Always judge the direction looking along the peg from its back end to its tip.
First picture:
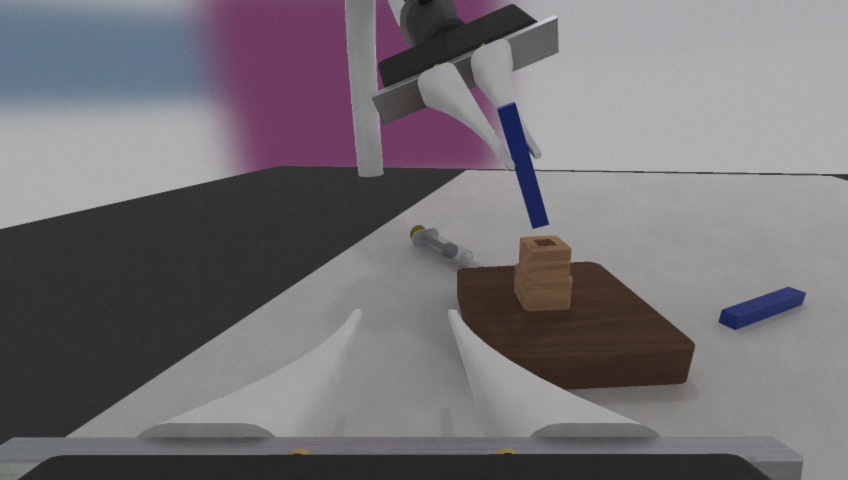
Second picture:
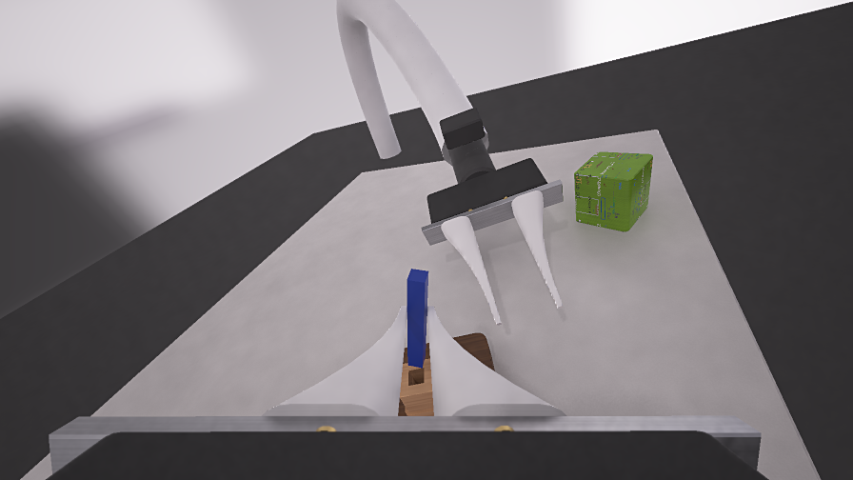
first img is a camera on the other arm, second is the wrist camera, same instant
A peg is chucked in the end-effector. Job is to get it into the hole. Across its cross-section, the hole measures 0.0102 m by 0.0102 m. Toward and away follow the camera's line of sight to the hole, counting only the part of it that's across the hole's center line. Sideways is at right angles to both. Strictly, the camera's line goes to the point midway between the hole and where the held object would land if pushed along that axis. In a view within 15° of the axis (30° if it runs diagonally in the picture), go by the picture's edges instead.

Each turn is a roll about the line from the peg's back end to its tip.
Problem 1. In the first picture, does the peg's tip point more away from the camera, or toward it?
Away
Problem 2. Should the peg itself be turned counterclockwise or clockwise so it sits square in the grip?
Counterclockwise
